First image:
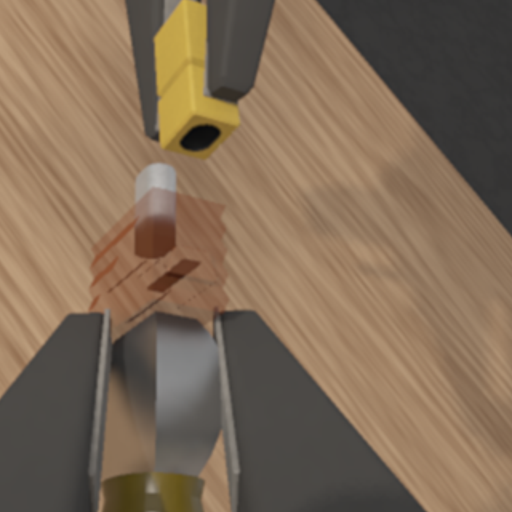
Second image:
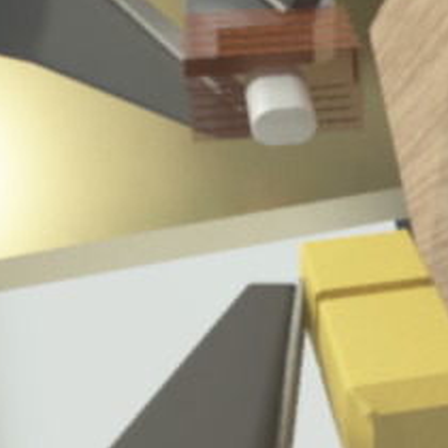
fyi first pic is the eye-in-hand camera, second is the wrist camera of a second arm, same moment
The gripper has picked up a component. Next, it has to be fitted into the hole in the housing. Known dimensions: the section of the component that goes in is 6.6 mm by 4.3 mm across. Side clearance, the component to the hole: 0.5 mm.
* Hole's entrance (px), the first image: (200, 138)
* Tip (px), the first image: (155, 175)
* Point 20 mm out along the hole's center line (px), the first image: (210, 256)
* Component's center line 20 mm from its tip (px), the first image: (154, 316)
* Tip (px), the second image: (284, 126)
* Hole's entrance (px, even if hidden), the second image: (354, 271)
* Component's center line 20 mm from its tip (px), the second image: (267, 51)
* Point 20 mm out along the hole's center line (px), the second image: (317, 178)
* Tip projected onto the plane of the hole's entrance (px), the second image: (304, 179)
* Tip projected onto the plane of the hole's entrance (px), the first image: (151, 103)
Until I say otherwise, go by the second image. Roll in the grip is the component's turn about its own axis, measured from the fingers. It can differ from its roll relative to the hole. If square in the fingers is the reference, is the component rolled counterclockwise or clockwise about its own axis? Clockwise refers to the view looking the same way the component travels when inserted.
Clockwise
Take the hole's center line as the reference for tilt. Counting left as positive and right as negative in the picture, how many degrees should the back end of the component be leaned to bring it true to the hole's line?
3°
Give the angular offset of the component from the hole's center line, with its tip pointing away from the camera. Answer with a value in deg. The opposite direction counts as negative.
+1
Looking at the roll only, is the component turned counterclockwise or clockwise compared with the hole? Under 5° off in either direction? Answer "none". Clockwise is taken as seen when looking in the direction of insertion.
none
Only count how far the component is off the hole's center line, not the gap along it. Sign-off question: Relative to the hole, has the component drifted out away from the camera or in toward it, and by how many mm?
In toward the camera, 11.2 mm
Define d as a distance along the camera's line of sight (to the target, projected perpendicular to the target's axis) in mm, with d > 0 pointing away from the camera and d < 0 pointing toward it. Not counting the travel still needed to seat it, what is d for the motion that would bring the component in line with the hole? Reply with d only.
11.2
